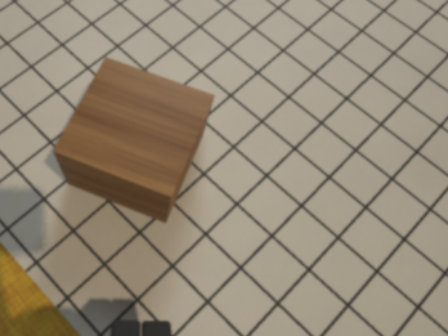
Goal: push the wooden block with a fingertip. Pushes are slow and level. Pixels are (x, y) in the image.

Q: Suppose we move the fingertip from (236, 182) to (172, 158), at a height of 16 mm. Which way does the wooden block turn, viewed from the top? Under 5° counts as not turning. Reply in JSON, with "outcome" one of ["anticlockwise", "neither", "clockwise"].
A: {"outcome": "neither"}
